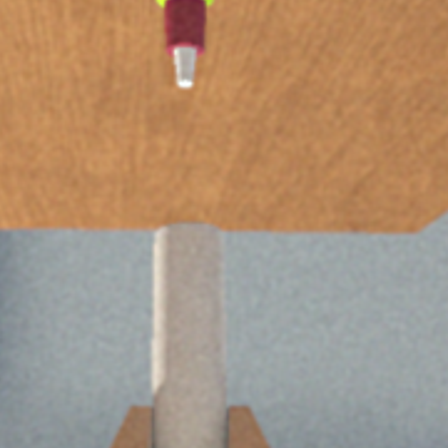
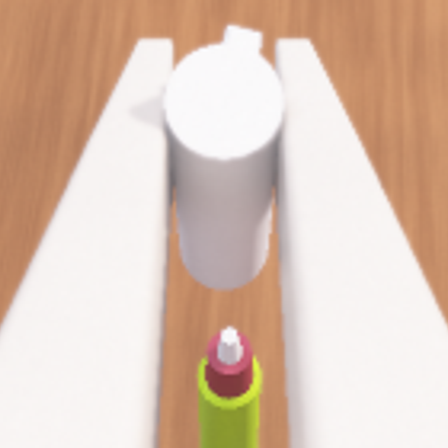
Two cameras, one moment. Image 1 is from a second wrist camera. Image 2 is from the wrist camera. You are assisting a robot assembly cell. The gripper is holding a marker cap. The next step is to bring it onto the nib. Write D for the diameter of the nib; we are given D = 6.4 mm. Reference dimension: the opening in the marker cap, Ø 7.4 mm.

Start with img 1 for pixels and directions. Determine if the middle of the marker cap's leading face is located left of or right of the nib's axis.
right

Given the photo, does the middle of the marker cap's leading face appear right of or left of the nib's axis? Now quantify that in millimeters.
0.7 mm right

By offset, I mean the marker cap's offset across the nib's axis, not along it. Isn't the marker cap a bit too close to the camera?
No

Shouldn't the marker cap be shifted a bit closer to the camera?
Yes

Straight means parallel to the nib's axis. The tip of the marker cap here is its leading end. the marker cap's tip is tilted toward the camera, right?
no

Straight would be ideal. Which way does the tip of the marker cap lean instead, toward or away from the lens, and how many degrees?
Away from the lens, 12°
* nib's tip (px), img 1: (185, 83)
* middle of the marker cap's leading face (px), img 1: (189, 234)
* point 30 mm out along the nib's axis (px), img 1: (185, 287)
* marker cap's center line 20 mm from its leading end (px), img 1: (189, 369)
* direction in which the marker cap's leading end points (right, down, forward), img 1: [0.00, -0.93, 0.36]
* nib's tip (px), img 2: (229, 335)
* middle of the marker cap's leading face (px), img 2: (223, 245)
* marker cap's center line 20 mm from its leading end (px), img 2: (224, 196)
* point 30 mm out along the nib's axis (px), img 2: (230, 224)
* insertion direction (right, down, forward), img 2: [0.00, 0.66, 0.75]
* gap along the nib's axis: 22.1 mm
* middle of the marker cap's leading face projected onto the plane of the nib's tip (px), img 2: (223, 325)
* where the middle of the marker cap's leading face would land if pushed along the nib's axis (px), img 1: (189, 86)

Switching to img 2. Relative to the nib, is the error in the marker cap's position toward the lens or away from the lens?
Away from the lens

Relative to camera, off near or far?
Far
